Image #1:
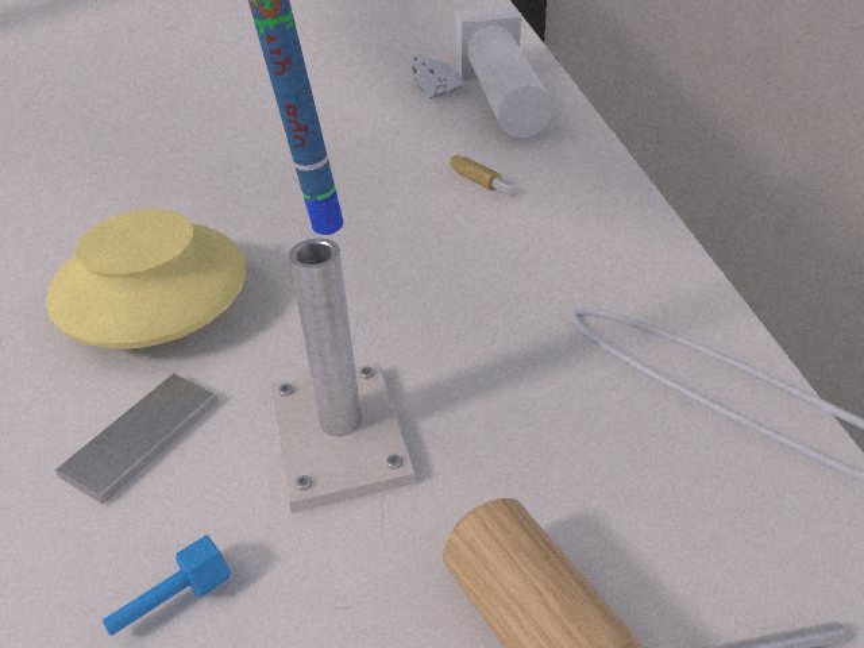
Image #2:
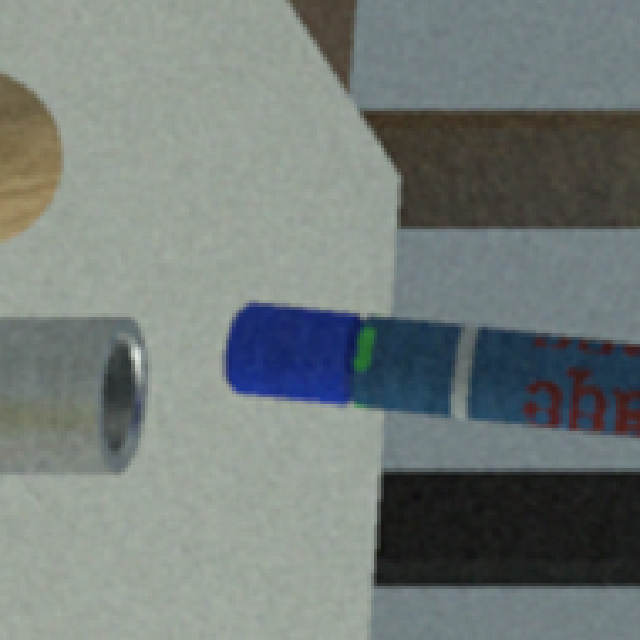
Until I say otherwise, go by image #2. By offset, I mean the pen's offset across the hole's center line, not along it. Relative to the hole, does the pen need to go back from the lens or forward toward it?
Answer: Forward toward the lens, 3 mm.
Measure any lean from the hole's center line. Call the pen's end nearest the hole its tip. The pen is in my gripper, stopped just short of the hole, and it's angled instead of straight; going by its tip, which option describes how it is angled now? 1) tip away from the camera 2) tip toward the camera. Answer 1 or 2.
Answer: 2
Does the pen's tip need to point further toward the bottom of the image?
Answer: Yes
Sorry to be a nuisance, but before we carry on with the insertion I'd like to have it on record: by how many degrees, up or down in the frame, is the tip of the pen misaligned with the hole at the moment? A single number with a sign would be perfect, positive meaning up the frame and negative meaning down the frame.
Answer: +6°
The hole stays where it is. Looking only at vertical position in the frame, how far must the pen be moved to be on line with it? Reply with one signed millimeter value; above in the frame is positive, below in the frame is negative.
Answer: -4 mm
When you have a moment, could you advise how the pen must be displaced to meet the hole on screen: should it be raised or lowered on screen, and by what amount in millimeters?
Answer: Lowered, 4 mm
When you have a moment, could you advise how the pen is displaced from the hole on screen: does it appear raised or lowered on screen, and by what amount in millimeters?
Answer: Raised, 4 mm
